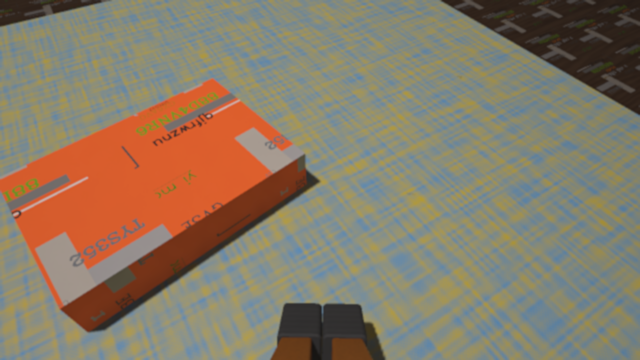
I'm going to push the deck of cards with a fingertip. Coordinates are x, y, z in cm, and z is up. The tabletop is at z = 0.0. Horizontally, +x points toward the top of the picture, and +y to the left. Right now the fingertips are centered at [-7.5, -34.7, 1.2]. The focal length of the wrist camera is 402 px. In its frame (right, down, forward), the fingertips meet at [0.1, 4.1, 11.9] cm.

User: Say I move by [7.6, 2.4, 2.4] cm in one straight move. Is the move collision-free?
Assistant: Yes.

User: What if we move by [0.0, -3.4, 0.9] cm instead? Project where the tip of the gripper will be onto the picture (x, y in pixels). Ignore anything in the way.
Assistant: [443, 305]

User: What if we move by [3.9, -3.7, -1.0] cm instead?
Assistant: [419, 227]

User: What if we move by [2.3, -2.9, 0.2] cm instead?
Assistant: [411, 246]

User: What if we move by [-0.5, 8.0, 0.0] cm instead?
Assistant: [42, 335]

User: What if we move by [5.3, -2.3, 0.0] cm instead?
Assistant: [382, 180]

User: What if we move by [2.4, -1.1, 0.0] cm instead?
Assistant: [356, 247]
